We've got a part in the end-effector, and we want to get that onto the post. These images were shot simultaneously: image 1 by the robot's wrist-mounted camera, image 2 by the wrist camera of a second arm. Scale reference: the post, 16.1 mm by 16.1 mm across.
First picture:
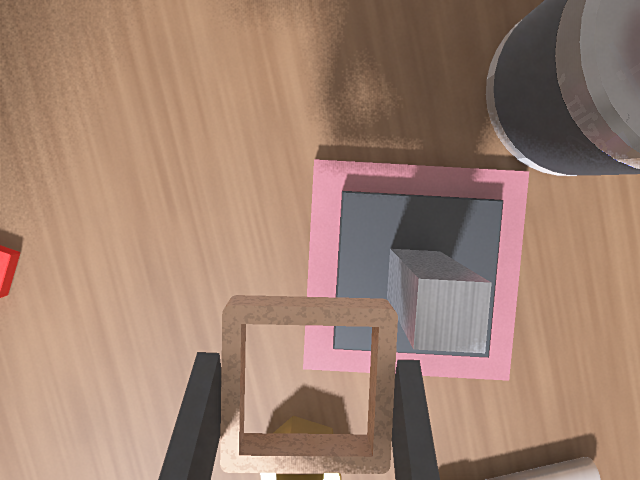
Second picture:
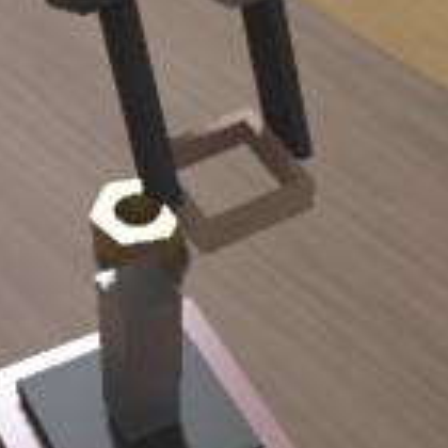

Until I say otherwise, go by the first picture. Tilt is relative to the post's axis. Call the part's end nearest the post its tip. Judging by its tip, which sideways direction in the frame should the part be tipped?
Right
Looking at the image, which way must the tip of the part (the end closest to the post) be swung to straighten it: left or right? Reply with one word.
right
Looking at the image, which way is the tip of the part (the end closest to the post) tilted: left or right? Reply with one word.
left
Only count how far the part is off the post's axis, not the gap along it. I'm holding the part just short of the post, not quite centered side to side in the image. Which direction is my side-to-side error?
Leftward.
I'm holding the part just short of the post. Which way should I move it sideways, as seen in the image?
Right.
